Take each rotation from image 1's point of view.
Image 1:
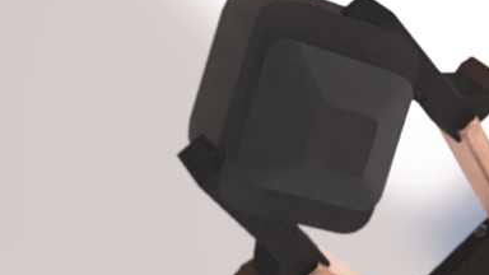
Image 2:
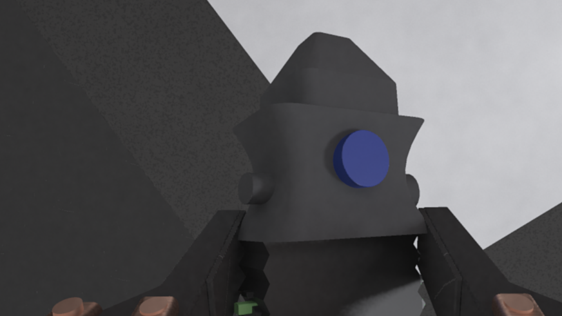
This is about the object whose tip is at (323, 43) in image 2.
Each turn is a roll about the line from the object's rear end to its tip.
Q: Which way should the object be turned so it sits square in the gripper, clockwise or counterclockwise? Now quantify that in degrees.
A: Clockwise, 31°
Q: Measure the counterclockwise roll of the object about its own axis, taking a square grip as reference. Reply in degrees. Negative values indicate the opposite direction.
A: 31
